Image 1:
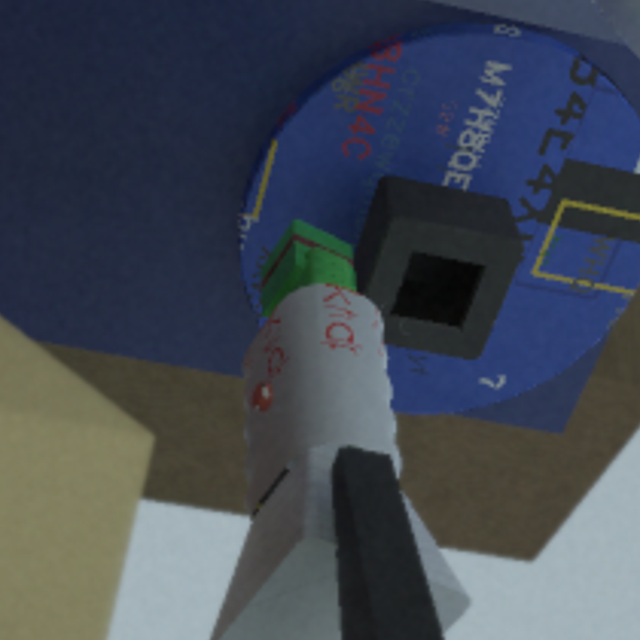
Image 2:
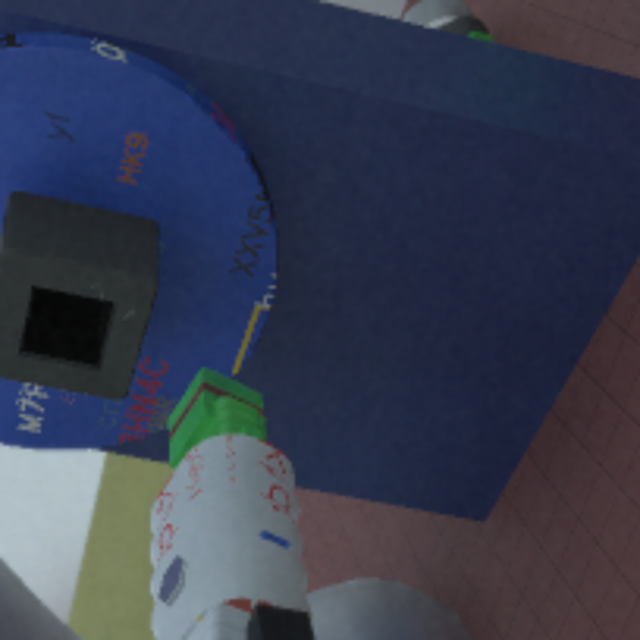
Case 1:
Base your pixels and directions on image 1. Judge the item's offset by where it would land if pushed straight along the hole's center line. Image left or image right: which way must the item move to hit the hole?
Image right

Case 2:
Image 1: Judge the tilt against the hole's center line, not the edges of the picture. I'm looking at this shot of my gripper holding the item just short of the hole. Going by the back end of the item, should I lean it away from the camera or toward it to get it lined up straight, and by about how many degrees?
Toward the camera, 5°

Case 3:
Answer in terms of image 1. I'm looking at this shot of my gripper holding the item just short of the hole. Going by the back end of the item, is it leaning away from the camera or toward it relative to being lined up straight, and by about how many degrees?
Away from the camera, 5°

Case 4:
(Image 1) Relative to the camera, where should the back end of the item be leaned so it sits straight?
Toward the camera

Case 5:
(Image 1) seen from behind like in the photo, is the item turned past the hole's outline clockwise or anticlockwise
clockwise

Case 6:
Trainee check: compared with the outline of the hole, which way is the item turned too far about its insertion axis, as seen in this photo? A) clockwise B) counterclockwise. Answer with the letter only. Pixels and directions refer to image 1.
A

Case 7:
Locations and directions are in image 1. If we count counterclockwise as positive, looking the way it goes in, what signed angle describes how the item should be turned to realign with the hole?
15°

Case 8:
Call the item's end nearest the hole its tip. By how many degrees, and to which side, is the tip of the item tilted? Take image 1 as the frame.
2° to the right

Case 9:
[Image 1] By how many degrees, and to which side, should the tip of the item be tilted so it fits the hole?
2° to the left

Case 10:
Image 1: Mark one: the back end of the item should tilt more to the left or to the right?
right

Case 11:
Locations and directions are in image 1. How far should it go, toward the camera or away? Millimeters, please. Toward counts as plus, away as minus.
-13.4 mm

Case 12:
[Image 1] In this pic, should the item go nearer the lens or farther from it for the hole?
Farther

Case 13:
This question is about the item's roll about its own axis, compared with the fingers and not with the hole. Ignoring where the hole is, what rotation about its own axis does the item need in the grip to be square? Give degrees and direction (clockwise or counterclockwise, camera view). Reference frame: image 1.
15° counterclockwise
